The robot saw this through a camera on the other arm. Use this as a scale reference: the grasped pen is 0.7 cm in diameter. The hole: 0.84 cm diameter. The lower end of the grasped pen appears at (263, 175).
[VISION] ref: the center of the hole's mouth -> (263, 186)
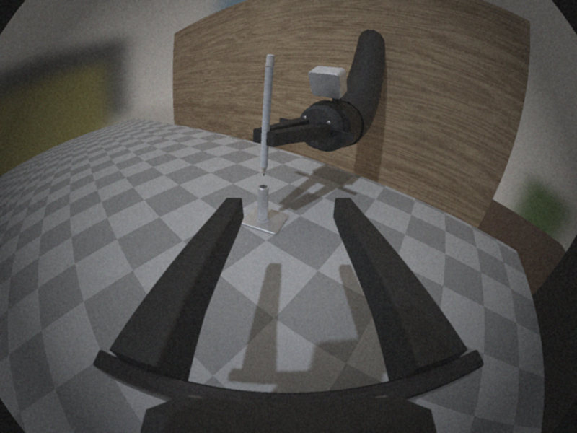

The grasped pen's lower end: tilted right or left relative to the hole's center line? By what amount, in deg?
Right, 0.2°
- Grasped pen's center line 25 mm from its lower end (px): (264, 151)
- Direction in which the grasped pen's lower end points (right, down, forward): [-0.08, 0.82, 0.56]
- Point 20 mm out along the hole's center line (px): (264, 168)
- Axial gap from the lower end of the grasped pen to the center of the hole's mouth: 12 mm
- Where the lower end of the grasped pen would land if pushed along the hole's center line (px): (263, 186)
